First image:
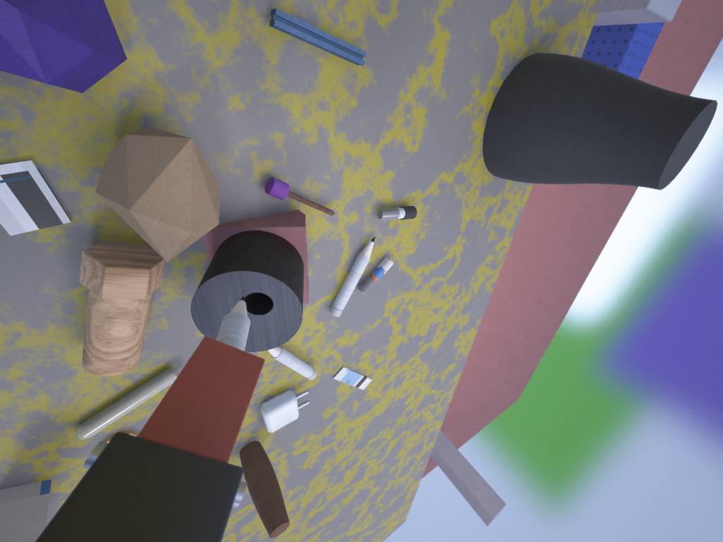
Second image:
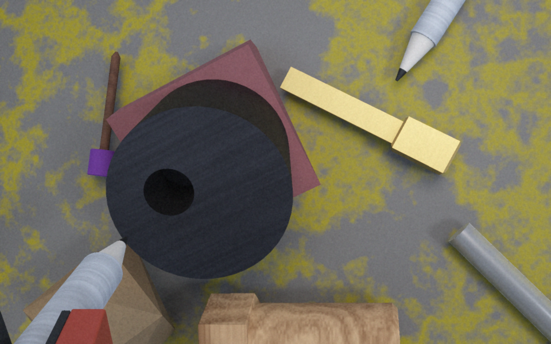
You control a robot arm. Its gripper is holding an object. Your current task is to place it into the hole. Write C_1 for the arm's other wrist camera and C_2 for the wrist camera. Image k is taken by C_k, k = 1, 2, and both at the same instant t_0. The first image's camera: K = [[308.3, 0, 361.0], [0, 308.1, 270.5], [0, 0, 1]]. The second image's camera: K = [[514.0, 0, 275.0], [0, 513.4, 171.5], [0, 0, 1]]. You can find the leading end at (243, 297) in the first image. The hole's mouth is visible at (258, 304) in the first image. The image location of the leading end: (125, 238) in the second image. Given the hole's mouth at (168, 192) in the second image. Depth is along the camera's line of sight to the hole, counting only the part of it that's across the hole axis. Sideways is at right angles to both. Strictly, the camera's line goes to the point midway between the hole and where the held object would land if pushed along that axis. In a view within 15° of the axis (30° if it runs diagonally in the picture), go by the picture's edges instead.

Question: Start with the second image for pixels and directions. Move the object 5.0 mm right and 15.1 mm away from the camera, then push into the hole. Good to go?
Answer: No. That move goes the wrong way. Swing the object's rear end 3 deg right, pivoting on its leading end. Move the object 5.0 mm right and 15.1 mm towards the camera. Then push it straight in.
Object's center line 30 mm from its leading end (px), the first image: (232, 336)
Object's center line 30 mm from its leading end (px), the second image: (87, 290)
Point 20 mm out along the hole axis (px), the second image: (155, 217)
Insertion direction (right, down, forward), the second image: [0.00, -0.34, 0.94]
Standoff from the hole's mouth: 13.2 mm
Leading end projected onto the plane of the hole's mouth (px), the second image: (136, 220)
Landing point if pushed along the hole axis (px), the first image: (247, 282)
